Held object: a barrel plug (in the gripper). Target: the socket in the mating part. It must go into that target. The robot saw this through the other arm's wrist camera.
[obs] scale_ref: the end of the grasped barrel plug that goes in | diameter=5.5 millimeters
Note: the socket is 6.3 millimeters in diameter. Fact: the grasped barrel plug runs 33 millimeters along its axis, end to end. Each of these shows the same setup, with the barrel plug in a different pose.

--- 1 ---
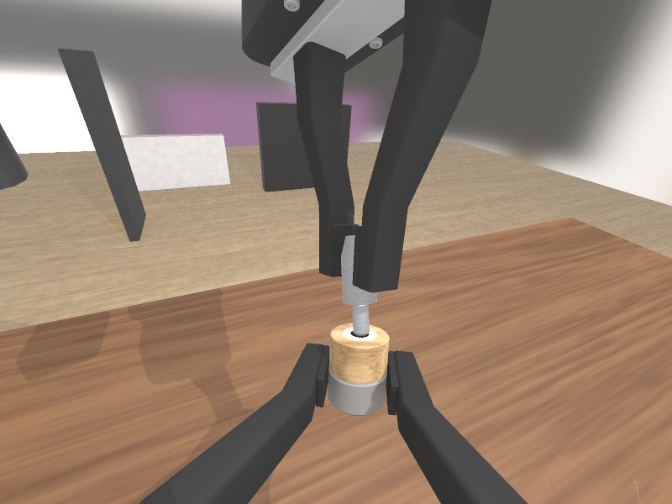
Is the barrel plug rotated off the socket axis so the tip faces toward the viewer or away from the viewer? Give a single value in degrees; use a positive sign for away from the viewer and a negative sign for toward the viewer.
-7
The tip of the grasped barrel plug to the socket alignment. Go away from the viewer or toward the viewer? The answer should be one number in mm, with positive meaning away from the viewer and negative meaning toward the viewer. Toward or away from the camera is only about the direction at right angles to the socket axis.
1.3
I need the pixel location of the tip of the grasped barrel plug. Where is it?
(361, 334)

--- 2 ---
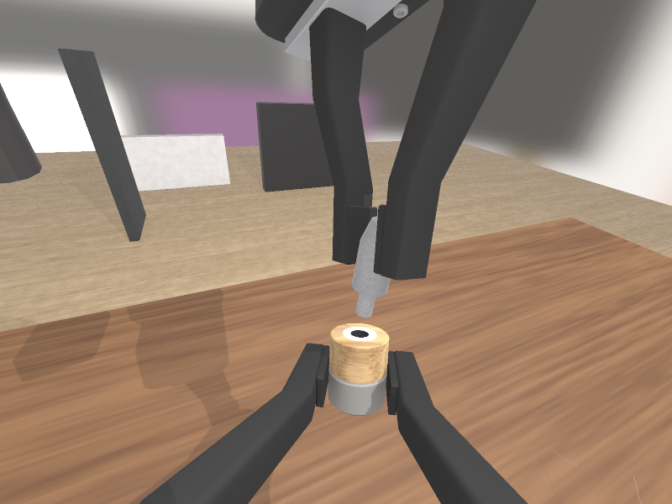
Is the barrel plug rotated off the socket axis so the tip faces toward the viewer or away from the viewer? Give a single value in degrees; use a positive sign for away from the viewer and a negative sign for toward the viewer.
17
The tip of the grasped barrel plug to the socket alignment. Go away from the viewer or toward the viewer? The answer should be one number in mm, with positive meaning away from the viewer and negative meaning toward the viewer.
1.3
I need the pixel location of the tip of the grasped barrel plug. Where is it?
(363, 314)

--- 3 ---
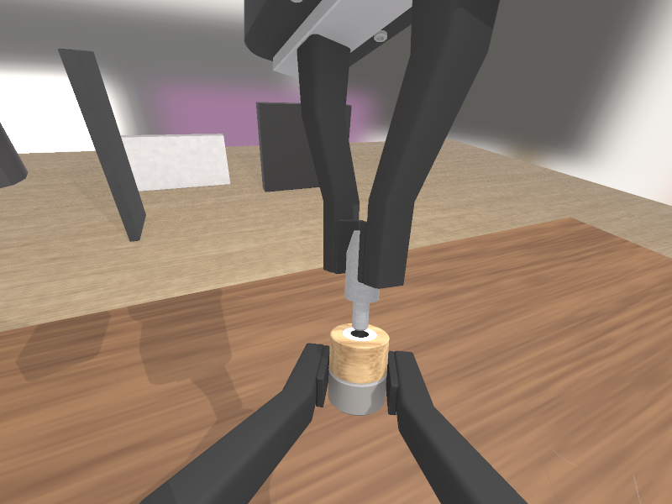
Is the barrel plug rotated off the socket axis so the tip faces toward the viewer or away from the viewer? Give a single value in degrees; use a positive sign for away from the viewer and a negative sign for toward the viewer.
0
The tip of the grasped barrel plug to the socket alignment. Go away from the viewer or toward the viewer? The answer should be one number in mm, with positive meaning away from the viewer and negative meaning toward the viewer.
0.0
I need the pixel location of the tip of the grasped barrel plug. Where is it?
(359, 328)

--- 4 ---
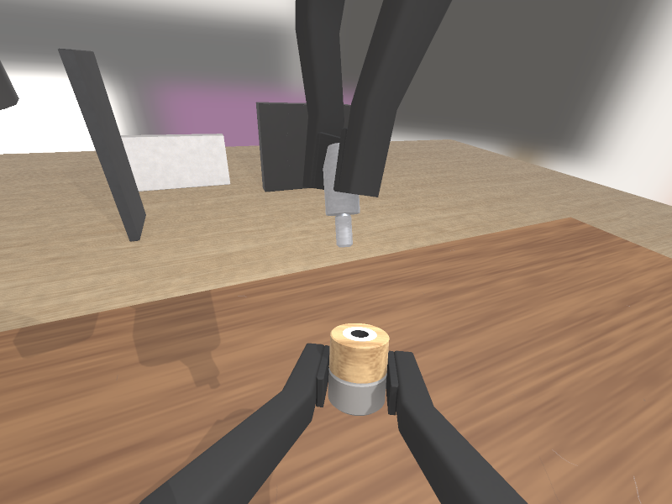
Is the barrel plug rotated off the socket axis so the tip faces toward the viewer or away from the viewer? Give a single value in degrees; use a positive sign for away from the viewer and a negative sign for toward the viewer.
-4
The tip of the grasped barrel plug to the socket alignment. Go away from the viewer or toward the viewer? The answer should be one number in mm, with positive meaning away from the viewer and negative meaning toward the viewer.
-1.9
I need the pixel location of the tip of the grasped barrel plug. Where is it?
(344, 246)

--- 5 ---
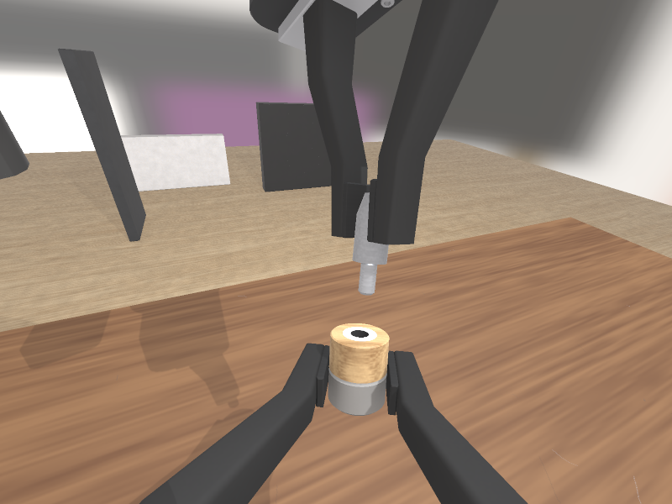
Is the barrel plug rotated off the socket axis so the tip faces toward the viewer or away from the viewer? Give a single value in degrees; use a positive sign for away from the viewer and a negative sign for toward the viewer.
-2
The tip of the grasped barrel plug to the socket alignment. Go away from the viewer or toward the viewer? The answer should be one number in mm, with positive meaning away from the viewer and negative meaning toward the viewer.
-0.6
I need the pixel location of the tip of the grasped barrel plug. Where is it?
(366, 293)

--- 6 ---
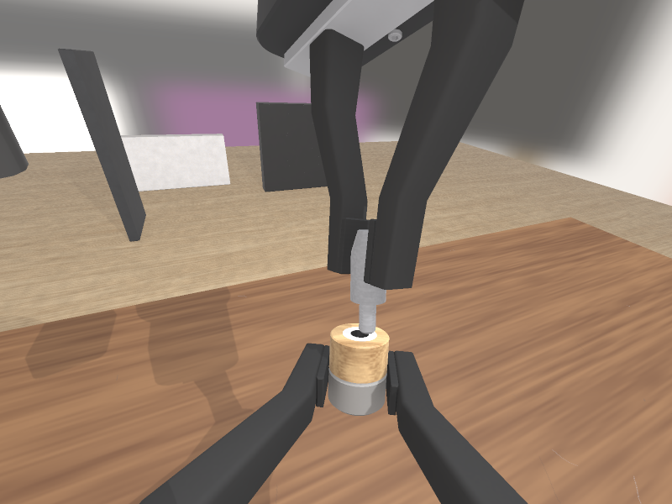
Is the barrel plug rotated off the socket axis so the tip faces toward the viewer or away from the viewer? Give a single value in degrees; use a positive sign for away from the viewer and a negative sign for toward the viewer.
1
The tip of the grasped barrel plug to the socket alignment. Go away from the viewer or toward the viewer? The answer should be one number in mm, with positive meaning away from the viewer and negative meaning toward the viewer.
3.3
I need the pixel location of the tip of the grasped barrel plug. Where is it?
(367, 331)

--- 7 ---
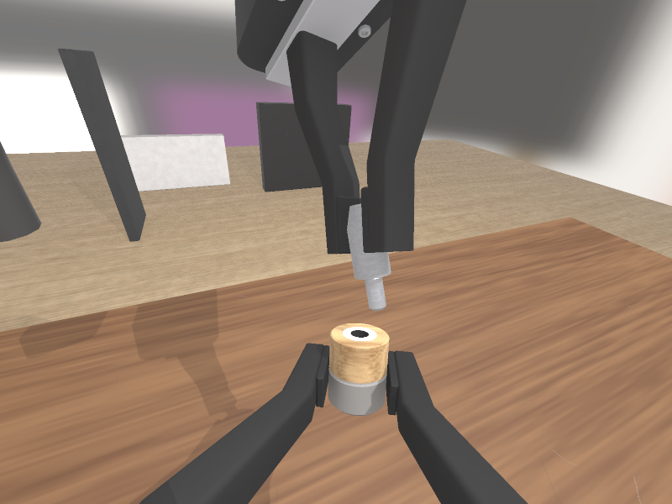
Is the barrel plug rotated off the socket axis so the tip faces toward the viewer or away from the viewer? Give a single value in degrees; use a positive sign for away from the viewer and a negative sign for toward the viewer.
-1
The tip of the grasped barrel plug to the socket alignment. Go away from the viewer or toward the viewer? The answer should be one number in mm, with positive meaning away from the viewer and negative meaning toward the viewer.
5.1
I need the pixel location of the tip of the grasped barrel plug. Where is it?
(377, 308)

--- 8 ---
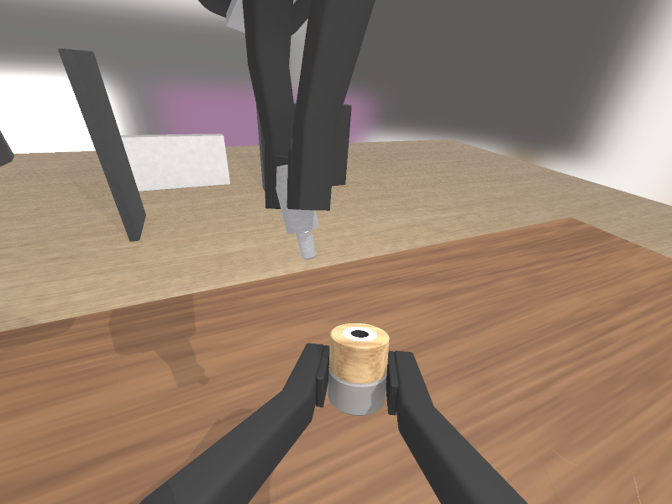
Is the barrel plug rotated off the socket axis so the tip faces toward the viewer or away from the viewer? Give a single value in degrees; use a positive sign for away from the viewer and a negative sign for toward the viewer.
11
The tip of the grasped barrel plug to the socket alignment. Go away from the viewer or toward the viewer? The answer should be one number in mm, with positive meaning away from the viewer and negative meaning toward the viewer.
-10.3
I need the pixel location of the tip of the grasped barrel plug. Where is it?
(309, 257)
